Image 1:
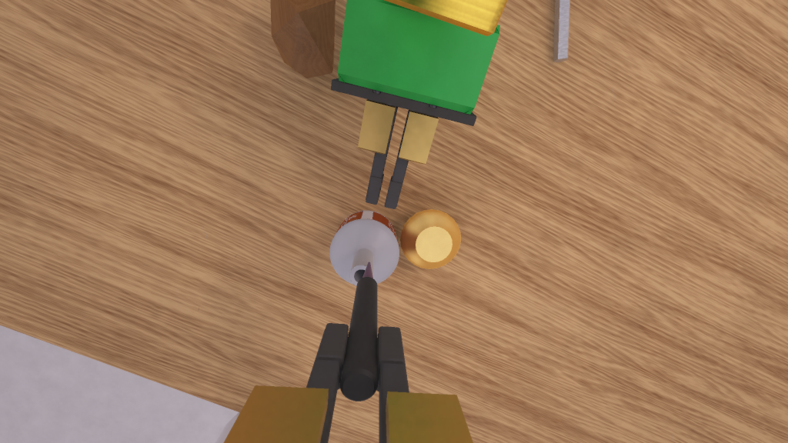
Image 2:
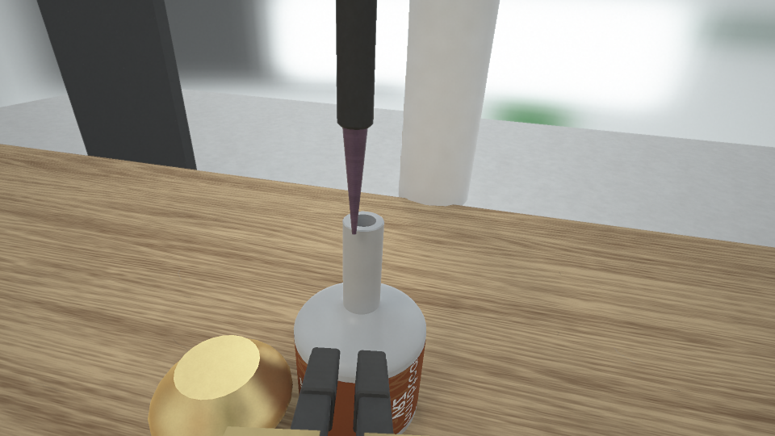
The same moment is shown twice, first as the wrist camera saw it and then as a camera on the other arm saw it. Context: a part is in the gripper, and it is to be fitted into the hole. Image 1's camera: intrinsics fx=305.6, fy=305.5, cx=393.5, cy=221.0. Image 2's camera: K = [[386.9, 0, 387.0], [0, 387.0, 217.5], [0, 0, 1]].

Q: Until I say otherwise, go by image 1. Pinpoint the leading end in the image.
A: (369, 263)
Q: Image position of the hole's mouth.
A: (361, 276)
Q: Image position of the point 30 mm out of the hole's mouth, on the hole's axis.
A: (358, 295)
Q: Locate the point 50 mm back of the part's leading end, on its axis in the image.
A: (366, 293)
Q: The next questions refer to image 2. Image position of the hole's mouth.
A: (363, 220)
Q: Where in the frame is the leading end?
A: (354, 233)
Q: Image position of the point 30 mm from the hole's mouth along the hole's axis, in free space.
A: (365, 145)
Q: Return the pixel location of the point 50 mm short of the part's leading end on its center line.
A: (355, 91)
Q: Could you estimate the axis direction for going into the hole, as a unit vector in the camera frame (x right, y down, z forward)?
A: [-0.05, 0.88, 0.47]
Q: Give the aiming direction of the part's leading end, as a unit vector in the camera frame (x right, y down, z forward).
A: [-0.05, 0.88, 0.48]
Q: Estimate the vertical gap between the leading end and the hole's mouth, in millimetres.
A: 0.2 mm
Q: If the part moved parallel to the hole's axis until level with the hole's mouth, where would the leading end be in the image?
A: (354, 233)
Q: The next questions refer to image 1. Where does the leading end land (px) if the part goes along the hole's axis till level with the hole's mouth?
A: (369, 262)
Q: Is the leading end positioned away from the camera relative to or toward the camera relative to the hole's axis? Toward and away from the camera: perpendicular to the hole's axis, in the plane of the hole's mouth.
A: toward
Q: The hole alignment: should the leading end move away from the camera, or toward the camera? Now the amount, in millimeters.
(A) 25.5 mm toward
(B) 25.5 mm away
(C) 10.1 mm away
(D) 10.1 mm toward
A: C
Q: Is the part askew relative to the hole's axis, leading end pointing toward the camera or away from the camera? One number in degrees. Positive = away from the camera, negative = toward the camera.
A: 0.3
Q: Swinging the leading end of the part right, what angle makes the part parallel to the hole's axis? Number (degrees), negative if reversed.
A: 0.1
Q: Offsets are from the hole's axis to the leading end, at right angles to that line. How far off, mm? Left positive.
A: -4.1 mm
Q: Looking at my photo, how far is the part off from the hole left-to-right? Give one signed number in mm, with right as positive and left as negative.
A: +4.1 mm
